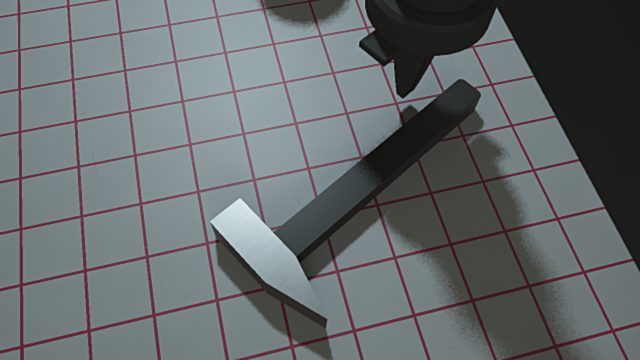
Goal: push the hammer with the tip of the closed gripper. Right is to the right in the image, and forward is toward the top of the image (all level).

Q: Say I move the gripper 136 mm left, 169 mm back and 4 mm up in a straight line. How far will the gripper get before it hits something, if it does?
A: About 130 mm
